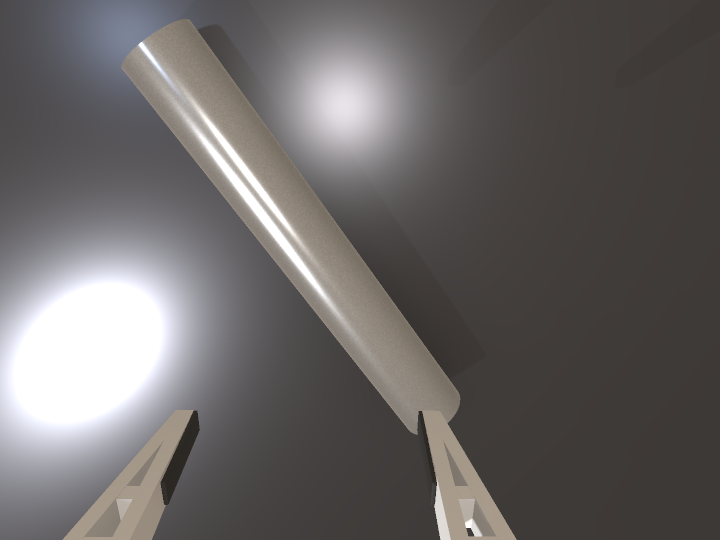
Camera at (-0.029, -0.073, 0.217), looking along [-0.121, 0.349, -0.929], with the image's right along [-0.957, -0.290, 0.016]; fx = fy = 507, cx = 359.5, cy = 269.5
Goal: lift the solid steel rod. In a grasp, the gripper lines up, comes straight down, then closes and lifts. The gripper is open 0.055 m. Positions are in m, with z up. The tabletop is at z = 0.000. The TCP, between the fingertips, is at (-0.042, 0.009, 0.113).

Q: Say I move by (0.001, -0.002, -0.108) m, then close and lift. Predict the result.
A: It swings in the fingers, since they grip too far from its center of mass.
